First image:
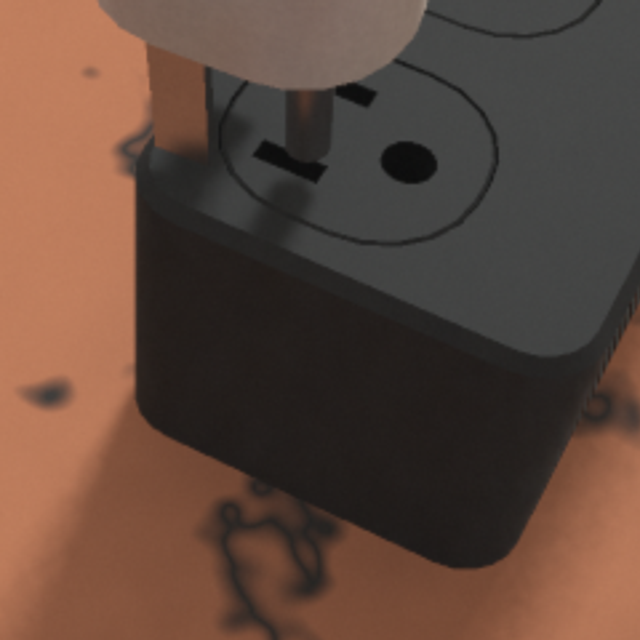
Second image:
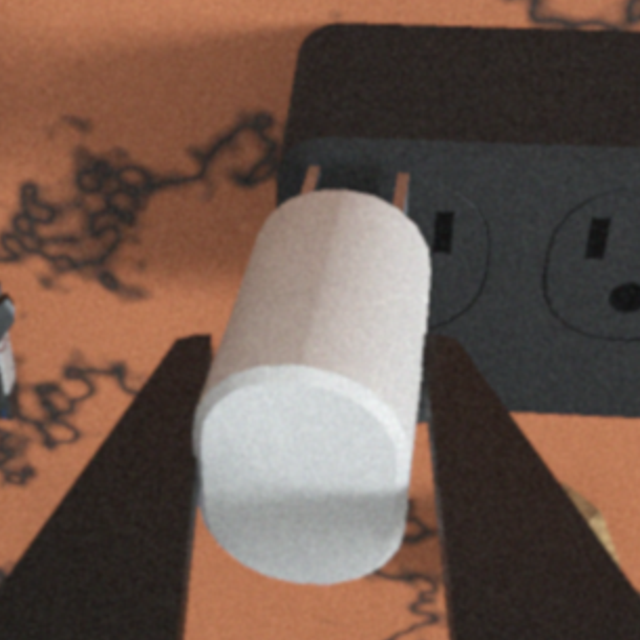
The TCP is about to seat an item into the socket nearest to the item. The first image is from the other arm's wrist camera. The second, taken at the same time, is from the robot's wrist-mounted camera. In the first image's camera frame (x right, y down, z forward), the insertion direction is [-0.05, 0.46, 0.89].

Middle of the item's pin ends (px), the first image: [257, 128]
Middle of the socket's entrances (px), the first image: [359, 141]
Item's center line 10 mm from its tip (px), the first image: [257, 54]
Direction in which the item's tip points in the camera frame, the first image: [0.03, 0.41, 0.91]
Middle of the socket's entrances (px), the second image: [399, 258]
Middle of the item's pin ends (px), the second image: [357, 217]
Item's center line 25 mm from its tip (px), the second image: [334, 322]
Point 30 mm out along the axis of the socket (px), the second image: [398, 398]
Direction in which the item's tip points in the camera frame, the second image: [0.15, -0.53, 0.83]
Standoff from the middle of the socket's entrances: 2.6 mm
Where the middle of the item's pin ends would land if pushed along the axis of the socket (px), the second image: [358, 207]
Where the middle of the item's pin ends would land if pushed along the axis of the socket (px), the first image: [255, 147]
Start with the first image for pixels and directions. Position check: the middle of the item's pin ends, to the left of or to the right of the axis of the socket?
Left
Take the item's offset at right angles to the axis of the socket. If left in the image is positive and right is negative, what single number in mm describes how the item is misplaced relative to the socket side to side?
+10.8 mm
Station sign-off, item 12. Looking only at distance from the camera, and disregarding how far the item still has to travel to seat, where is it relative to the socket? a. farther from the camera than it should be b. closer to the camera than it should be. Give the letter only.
b
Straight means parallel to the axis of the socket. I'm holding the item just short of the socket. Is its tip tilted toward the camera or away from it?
Away from the camera.
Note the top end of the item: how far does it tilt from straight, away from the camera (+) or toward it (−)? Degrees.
-4°
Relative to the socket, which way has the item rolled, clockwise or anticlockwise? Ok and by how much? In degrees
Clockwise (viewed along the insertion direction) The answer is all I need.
0°
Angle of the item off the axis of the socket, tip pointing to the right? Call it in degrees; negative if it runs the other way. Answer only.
4
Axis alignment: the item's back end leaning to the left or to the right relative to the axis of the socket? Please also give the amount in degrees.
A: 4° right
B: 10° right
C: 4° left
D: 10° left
C
